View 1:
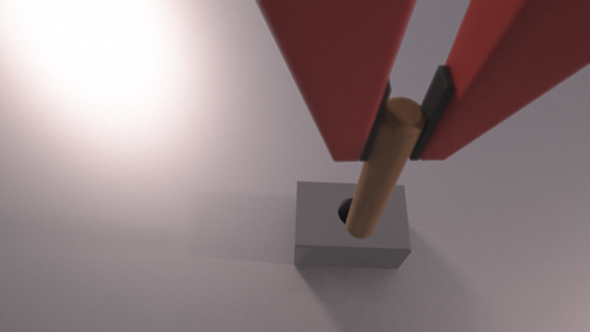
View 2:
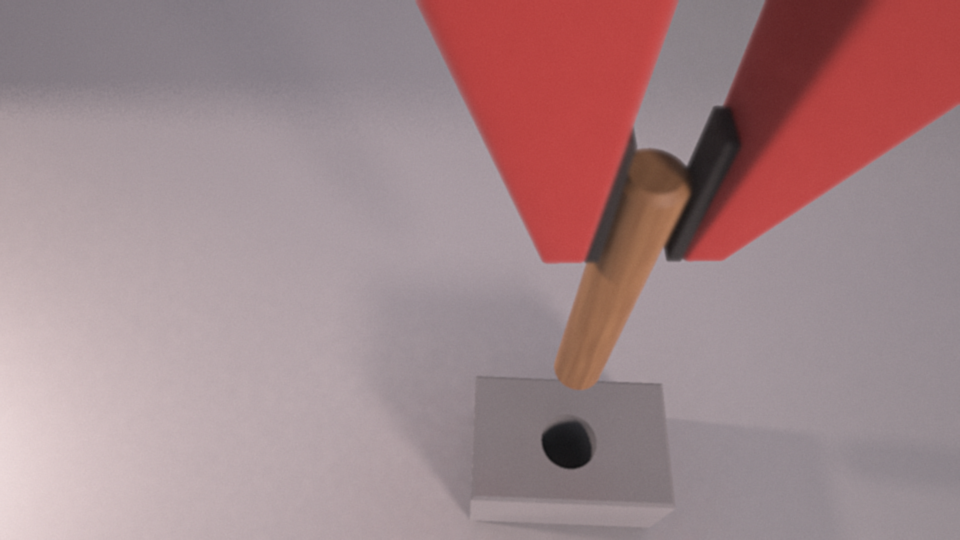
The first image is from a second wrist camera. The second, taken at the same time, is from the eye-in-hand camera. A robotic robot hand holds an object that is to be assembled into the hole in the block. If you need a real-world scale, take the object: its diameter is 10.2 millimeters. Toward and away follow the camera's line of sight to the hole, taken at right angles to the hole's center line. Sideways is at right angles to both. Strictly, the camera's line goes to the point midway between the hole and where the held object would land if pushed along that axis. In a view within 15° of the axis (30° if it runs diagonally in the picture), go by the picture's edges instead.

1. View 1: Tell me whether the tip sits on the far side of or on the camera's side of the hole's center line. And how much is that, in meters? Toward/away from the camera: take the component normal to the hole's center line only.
camera's side, 0.011 m
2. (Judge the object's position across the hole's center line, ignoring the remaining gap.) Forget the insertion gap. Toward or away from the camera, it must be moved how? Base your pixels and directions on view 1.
Away from the camera
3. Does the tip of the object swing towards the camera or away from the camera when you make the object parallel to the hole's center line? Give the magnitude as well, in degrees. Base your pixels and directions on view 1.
towards, 1 degree
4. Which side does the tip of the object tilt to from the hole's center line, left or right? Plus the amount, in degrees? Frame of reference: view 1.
0 degrees
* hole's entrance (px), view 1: (353, 212)
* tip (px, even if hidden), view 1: (359, 226)
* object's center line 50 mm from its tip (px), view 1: (387, 154)
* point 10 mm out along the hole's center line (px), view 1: (357, 201)
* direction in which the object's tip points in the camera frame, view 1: [0.00, 0.49, 0.87]
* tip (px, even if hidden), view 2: (576, 370)
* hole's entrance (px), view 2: (568, 441)
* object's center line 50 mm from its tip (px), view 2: (626, 245)
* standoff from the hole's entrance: 0.014 m
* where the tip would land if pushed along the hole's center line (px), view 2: (567, 392)
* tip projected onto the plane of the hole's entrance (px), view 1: (354, 239)
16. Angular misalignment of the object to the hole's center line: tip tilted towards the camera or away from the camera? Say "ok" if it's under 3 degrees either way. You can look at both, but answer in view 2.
ok
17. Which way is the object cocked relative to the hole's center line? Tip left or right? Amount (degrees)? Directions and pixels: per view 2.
0 degrees
